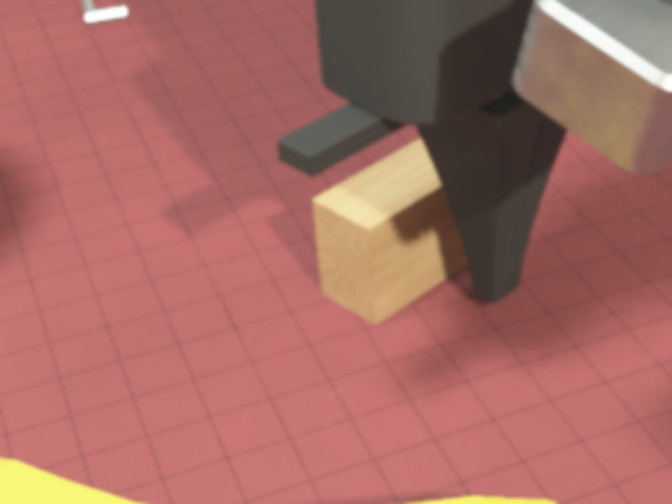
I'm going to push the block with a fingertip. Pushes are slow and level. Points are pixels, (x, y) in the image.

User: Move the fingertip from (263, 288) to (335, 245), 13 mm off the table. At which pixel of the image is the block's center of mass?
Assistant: (405, 225)

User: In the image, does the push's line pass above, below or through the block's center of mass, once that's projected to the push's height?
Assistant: Above it

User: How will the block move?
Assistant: It slides, and turns clockwise by about 5° (seen from above).
